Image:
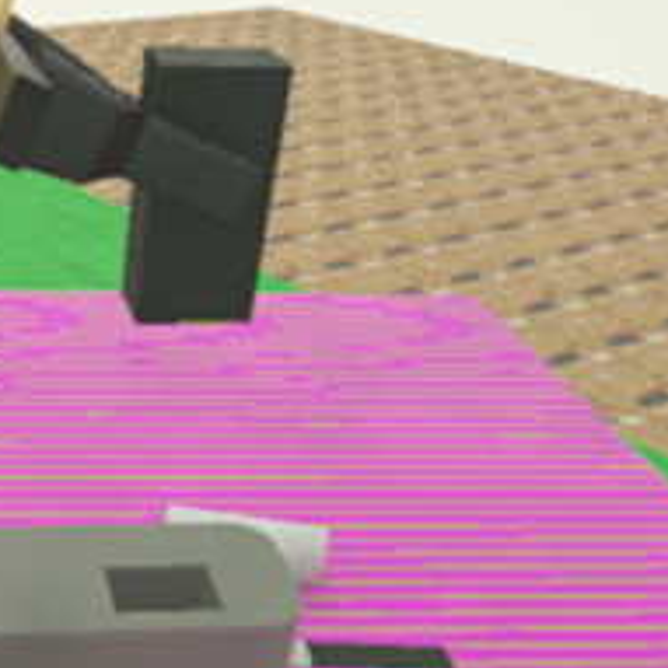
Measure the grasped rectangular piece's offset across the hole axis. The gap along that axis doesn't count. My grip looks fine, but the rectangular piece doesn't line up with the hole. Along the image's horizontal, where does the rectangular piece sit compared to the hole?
To the left of it.

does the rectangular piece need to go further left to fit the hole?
no

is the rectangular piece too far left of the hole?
yes

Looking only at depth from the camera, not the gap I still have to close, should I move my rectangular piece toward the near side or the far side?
Toward the near side.
